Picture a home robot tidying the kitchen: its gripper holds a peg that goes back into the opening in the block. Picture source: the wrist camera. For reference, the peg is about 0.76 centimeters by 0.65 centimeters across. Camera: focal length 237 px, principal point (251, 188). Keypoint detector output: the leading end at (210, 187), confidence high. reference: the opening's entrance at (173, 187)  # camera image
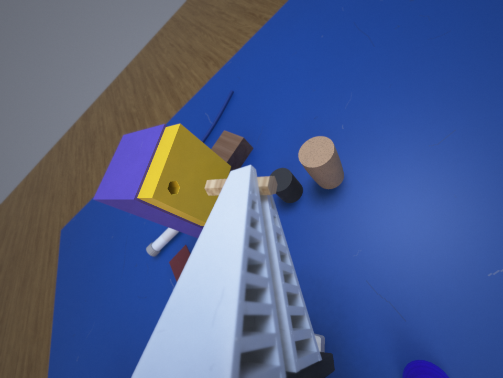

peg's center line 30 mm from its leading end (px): (271, 185)
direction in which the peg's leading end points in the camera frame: [-0.83, 0.02, 0.55]
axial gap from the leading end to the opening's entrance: 44.0 mm
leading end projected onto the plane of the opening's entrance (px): (149, 189)
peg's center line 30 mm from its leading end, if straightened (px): (272, 185)

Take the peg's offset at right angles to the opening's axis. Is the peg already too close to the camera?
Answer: Yes
